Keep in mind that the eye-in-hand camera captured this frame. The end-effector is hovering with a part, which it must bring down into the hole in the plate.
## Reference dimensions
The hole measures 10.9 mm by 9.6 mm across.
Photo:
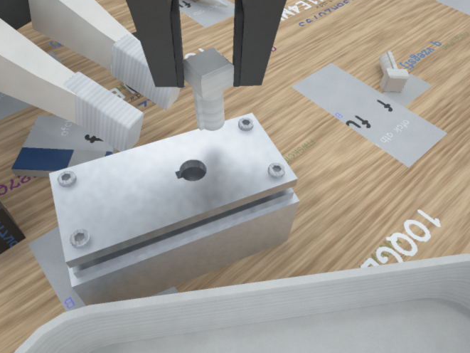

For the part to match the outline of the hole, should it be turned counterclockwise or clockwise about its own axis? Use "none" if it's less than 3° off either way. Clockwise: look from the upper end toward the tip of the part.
clockwise

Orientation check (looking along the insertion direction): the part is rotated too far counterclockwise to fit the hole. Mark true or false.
True

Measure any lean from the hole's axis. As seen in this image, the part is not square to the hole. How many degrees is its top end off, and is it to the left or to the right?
3 degrees, to the left

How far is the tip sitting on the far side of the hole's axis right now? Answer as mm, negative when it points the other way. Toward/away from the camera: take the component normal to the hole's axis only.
12.1

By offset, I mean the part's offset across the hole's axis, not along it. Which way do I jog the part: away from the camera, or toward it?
toward

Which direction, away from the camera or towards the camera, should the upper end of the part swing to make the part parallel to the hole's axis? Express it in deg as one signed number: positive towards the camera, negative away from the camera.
-1

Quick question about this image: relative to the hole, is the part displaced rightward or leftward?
It's displaced rightward.
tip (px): [212, 122]
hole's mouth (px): [193, 169]
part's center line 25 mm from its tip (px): [207, 64]
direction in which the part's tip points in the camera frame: [0.05, 0.61, 0.79]
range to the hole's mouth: 13.4 cm
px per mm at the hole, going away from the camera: 2.2

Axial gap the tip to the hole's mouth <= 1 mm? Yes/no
no
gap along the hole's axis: 10.8 mm
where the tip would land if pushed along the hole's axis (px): [212, 143]
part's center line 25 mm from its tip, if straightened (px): [212, 63]
